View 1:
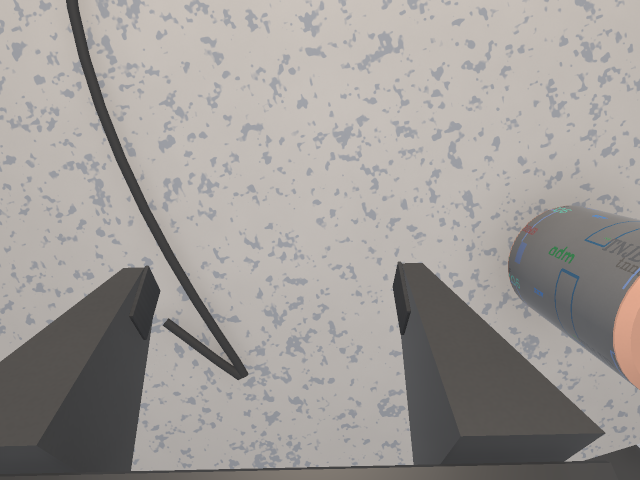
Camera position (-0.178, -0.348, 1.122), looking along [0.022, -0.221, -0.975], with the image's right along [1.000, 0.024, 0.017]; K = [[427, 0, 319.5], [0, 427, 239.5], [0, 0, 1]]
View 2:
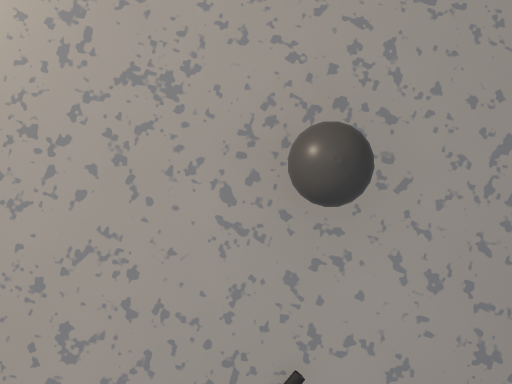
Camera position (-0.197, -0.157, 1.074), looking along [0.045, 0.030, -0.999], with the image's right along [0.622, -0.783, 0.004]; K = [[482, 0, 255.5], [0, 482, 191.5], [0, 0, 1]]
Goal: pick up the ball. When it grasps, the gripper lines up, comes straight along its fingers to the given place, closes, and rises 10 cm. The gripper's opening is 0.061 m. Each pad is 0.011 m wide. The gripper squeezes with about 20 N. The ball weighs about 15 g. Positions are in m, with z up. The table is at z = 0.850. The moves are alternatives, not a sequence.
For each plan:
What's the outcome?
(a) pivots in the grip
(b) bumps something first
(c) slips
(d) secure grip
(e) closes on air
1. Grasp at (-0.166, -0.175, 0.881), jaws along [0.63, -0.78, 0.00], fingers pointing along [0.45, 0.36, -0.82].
c
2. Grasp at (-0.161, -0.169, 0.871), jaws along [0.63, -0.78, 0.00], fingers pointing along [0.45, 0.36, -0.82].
d
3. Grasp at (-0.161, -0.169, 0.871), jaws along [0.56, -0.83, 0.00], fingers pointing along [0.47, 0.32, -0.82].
d
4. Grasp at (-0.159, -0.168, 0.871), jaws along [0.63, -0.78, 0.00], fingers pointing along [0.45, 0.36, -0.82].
d
